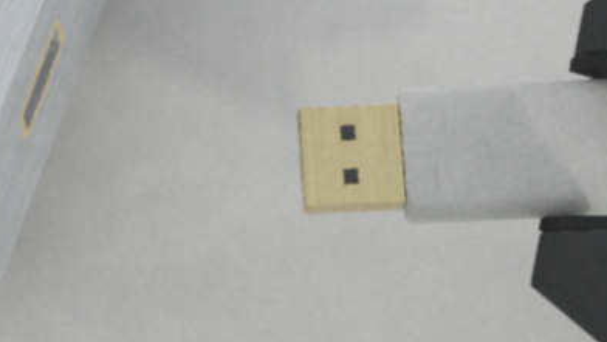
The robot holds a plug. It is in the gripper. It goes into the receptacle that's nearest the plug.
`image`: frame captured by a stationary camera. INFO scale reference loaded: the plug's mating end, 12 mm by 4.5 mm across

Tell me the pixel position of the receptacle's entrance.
x=41, y=79

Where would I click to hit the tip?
x=300, y=161

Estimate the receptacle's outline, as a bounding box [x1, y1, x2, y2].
[22, 26, 60, 132]

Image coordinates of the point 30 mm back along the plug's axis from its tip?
x=554, y=149

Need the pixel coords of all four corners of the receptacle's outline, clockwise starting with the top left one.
x=56, y=26, x=60, y=43, x=27, y=132, x=22, y=115

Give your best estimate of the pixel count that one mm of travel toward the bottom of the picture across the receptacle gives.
8.4

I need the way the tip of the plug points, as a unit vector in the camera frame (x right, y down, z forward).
[-1.00, 0.05, 0.02]

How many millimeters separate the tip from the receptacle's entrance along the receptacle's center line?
32.0 mm

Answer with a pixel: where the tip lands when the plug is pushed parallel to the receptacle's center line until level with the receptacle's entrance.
x=45, y=93

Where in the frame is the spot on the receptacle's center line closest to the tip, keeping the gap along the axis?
x=299, y=147

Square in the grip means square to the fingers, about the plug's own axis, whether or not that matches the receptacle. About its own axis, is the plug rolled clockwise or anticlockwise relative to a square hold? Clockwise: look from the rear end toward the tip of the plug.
Clockwise

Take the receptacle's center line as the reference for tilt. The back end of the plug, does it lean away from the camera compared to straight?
Yes

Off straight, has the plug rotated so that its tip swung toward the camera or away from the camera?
Toward the camera

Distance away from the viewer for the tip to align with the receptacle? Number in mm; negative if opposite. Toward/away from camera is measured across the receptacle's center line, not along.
-3.9

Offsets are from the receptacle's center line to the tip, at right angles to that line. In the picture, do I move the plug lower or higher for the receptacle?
Move it higher in the picture.

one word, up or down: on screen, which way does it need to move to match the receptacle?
up

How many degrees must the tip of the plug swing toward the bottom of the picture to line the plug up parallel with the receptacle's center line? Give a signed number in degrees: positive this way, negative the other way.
-18

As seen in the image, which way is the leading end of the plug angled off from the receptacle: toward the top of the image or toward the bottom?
bottom

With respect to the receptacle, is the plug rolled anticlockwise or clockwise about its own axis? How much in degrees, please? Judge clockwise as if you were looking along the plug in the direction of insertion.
Anticlockwise, 9°
